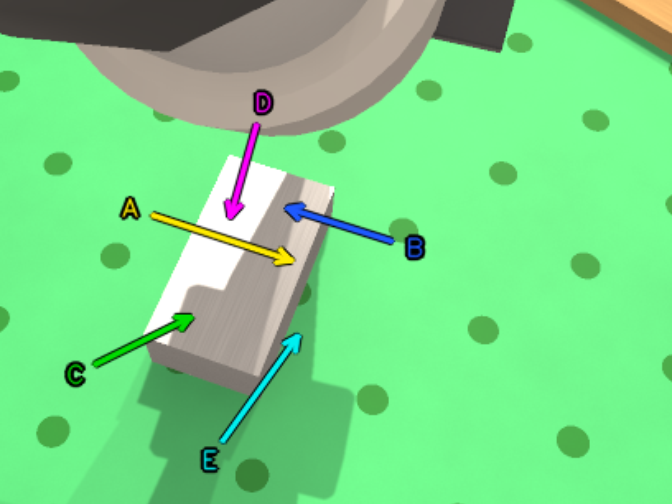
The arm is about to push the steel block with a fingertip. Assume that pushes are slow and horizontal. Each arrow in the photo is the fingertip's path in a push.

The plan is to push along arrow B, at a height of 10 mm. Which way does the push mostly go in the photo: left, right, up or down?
left

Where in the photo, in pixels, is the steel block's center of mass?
(244, 273)

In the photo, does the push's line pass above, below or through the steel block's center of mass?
Above it

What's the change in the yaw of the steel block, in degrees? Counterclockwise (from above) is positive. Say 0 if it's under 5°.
25
